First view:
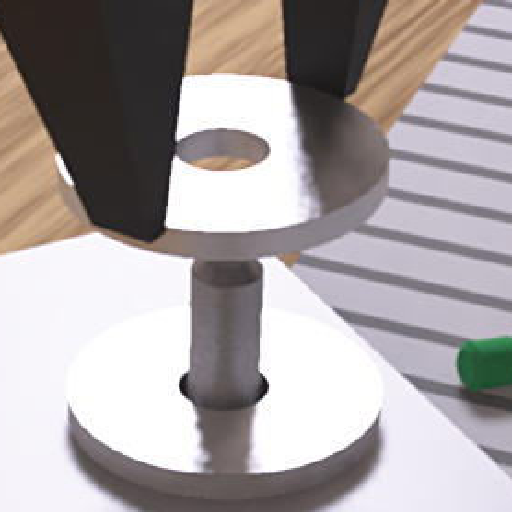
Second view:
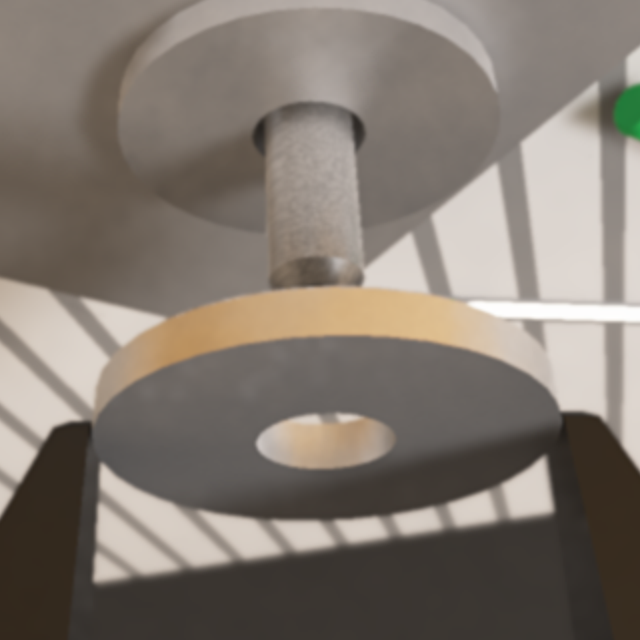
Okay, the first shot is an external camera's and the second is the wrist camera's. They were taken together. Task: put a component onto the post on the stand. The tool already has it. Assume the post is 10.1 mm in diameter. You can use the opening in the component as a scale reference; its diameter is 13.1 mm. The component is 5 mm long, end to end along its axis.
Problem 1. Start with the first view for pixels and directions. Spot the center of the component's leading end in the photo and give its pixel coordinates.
(221, 179)

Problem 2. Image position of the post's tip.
(227, 256)

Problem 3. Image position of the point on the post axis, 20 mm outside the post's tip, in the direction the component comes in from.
(231, 124)

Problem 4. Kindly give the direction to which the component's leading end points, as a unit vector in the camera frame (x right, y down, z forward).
[0.05, 0.82, 0.57]

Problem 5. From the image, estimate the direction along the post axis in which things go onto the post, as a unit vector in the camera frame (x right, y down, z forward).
[0.05, 0.82, 0.57]

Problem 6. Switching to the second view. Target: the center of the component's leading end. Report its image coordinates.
(323, 396)

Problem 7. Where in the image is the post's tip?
(317, 297)

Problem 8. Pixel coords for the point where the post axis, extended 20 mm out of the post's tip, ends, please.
(327, 490)

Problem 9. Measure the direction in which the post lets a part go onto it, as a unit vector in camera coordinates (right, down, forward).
[-0.02, -0.77, 0.64]

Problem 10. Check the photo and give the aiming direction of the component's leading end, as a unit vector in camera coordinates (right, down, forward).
[-0.02, -0.77, 0.64]

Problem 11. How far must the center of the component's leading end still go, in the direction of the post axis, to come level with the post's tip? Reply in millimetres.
11 mm

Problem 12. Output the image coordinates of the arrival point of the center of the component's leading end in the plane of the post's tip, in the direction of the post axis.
(318, 291)

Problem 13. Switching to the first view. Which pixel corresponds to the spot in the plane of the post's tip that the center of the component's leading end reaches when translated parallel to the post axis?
(219, 254)

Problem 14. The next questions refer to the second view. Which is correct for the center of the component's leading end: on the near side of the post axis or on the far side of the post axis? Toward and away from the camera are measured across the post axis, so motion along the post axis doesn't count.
Near side

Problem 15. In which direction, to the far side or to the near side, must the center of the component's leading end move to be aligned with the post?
Far side
